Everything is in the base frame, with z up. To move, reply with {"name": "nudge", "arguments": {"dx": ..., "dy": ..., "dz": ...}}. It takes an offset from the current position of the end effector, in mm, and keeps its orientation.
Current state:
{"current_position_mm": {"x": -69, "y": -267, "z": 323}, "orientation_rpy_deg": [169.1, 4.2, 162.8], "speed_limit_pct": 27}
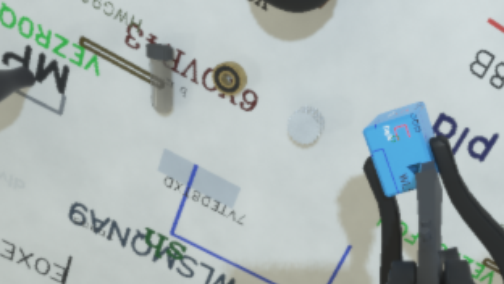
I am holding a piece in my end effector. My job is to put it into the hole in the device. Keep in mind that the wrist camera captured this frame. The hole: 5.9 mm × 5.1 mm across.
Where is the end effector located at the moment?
{"x": -69, "y": -267, "z": 323}
